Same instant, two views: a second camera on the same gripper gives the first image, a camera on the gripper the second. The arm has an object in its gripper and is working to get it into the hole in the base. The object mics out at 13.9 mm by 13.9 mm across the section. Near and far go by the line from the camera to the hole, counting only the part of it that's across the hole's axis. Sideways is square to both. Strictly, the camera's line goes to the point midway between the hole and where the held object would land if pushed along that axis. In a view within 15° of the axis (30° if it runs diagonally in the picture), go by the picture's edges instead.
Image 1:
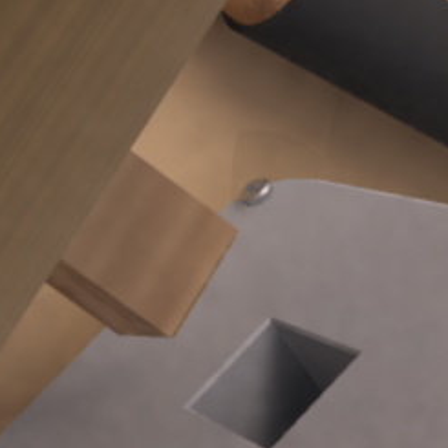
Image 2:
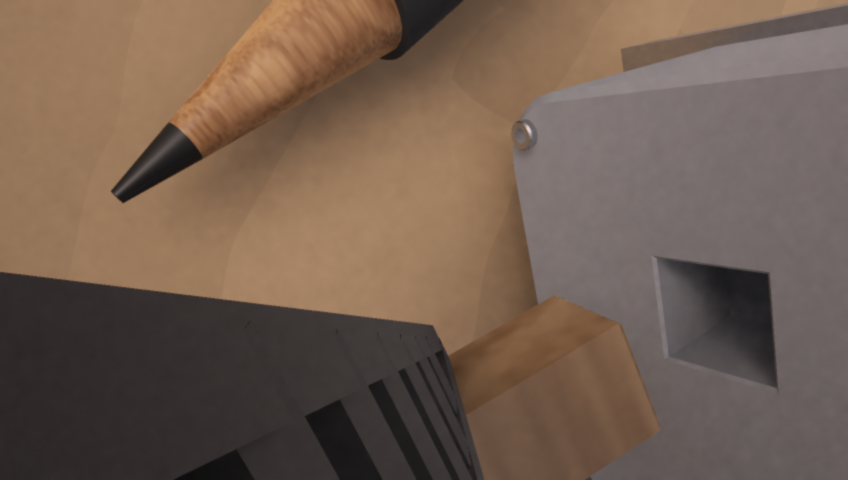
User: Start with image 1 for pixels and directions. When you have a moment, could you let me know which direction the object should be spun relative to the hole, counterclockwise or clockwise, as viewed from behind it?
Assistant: Clockwise
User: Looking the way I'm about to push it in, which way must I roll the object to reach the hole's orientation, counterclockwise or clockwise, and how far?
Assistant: Clockwise, 5°.
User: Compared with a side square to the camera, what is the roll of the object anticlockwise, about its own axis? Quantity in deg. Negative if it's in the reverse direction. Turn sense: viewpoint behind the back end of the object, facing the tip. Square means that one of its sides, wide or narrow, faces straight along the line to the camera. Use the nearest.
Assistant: 16
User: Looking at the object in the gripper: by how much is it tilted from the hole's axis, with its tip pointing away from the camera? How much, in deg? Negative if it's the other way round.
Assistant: -11
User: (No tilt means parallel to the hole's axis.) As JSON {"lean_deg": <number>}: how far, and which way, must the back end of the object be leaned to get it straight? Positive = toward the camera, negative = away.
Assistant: {"lean_deg": 11}
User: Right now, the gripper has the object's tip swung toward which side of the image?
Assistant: Right
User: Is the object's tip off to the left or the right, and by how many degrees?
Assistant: The right, 16°
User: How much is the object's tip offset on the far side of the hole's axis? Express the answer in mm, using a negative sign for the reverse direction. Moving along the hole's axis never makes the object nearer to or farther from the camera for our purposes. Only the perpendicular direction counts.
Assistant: 4.5
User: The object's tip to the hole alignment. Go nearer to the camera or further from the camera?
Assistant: Nearer
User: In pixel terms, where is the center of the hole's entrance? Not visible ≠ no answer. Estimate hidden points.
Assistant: (268, 380)
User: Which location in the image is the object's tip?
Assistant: (179, 287)
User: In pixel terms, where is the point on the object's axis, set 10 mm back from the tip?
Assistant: (108, 235)
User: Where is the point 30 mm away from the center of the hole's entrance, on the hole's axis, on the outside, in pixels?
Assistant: (121, 187)
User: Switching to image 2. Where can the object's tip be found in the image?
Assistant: (607, 356)
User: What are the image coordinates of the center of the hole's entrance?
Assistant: (711, 320)
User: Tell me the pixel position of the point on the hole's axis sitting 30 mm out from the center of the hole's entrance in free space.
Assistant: (535, 436)
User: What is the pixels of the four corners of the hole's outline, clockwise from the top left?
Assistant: (654, 259), (765, 275), (774, 389), (666, 357)
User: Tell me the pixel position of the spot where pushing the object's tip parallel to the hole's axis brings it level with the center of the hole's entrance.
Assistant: (676, 313)
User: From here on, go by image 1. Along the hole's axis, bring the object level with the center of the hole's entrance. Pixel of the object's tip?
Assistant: (241, 368)
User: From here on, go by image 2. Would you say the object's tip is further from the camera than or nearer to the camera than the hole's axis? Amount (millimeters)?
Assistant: Further, 3.7 mm
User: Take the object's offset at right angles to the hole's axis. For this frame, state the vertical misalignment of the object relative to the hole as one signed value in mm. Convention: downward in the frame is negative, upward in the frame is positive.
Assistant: +3.0 mm
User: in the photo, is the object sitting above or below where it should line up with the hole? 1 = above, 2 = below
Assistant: 1
